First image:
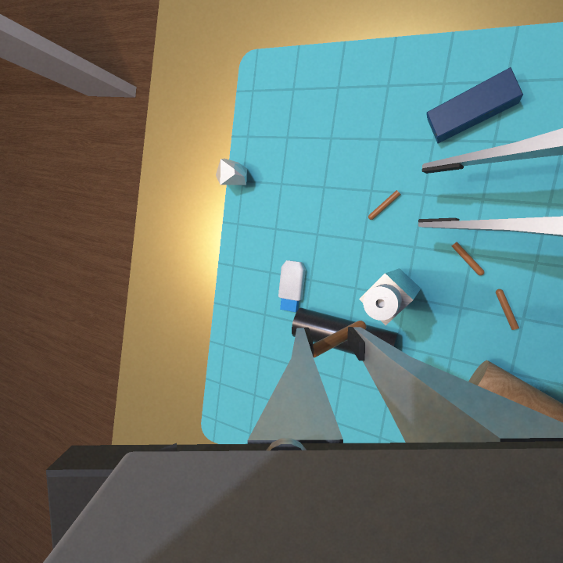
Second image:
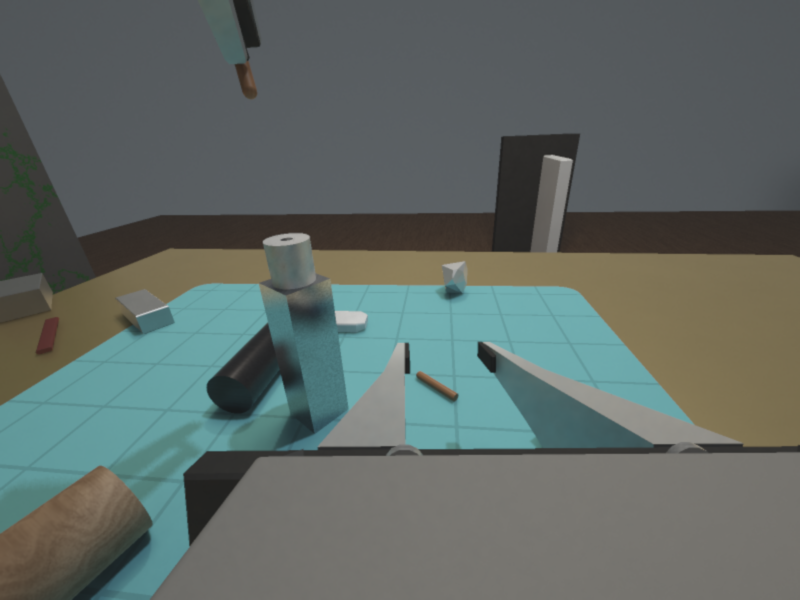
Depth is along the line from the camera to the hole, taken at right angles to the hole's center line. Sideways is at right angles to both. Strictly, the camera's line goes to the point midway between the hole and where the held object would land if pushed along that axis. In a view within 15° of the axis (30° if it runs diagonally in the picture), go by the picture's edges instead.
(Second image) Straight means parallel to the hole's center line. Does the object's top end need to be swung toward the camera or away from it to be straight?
The top end needs to be swung toward the camera.
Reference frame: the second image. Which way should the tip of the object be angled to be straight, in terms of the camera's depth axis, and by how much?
Away from the camera, 33.3°
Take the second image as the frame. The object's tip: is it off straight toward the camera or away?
Toward, by 33.3°.
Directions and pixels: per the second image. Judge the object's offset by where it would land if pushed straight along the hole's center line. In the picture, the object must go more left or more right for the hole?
More right
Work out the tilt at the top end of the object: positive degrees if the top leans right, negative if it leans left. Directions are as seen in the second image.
-4.4°
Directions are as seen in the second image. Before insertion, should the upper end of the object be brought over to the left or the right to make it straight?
right
